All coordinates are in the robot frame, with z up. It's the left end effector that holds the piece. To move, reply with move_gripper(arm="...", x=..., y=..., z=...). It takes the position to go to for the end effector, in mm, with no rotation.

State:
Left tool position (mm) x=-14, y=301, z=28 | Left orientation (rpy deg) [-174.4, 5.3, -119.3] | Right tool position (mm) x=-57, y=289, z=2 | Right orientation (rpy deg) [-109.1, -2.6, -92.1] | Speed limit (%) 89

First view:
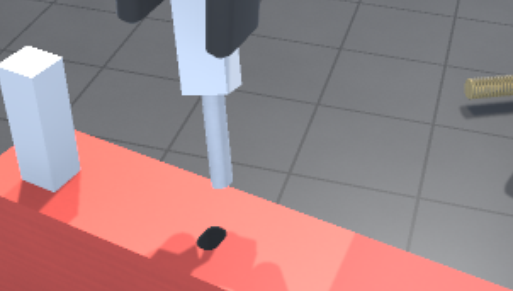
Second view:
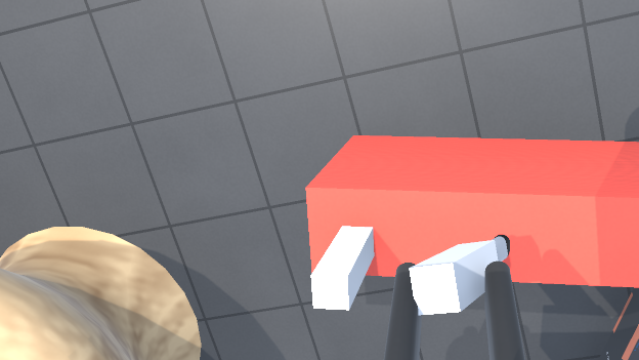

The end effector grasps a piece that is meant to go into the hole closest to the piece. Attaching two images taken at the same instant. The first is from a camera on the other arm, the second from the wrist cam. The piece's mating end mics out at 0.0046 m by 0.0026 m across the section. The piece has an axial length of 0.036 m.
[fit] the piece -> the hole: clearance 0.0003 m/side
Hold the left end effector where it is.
move_gripper(arm="left", x=-14, y=301, z=28)
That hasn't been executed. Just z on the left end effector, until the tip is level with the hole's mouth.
move_gripper(arm="left", x=-14, y=301, z=20)
